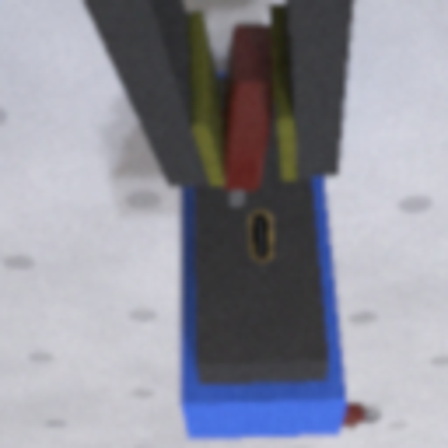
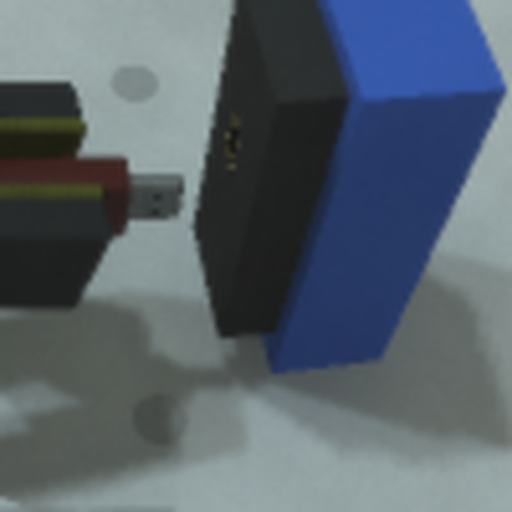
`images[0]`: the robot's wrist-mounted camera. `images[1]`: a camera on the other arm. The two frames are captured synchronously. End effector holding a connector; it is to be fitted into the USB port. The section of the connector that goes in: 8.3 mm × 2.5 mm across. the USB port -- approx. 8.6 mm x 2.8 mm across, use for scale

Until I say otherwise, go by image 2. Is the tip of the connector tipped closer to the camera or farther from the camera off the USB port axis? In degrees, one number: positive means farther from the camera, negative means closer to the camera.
-3
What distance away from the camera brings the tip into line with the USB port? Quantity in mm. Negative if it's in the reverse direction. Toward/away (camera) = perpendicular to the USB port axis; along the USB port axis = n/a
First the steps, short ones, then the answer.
Image 2: tip at (180, 196), USB port at (232, 143)
Image 1: tip at (235, 185), USB port at (261, 235)
Let g be the gap along the axis, d the offset away from image 2's camera, and s the offset downward in image 2
s ≈ 6.1 mm
In image 2 it looks 7.3 mm out along the axis: 0.97 g + 0.23 d = 7.3
In image 1 it looks 7.9 mm out along the axis: 0.49 g + 0.73 d + 0.47 s = 7.9
Solving: g = 7.0 mm, d = 2.2 mm
So: -2.2
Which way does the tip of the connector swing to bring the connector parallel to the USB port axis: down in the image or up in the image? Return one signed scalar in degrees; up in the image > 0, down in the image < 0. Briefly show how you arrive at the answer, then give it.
Tip at (180, 196)
10 mm back along its center line: (103, 197)
If it were straight, that would be at (104, 204)
The difference has a component of 6.3 px up in the image
At about 7.82 px/mm, that's 6.3 / 7.82 = 0.8 mm
Its rear end leans asin(0.8 / 10) = 5° that way, so its tip points down in the image
So: 5
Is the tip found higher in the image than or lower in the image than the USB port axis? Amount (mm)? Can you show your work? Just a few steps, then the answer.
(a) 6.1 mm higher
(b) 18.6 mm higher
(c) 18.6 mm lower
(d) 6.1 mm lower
Tip at (180, 196), USB port at (232, 143)
Gap along the axis ≈ 7.0 mm
Pushed straight in, it lands at (233, 191)
Its miss has a component of 47.5 px down in the image
Scale that way ≈ 7.76 px/mm
Offset = 47.5 / 7.76 = 6.1 mm
So: d
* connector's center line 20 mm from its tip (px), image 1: (246, 108)
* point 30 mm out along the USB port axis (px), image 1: (260, 126)
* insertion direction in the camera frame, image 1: [0.06, 0.55, 0.83]
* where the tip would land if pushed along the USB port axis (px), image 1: (236, 207)
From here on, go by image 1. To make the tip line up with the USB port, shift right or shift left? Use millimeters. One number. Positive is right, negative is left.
3.8
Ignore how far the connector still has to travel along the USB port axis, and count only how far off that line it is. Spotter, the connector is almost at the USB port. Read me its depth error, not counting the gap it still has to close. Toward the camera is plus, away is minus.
-5.3 mm
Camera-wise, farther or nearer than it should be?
Farther
